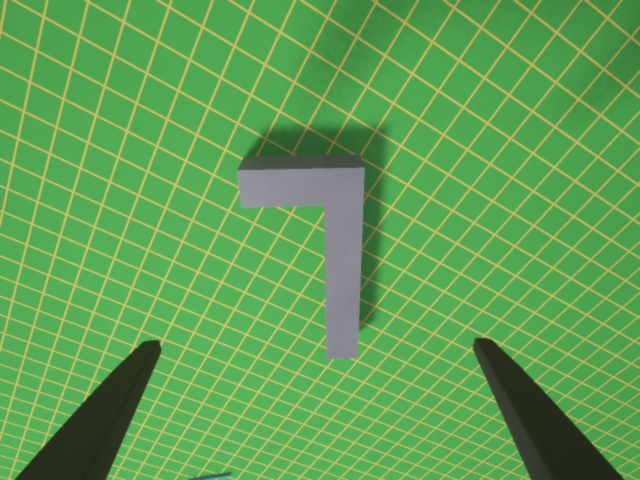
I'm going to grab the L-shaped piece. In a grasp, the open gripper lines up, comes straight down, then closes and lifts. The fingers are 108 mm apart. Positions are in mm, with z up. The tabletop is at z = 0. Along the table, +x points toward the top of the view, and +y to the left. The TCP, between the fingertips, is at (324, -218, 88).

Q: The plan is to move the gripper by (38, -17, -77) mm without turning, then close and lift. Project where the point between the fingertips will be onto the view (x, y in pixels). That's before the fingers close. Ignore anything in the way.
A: (353, 165)

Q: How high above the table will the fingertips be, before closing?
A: 11 mm

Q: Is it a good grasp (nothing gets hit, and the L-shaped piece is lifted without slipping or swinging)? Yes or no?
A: No
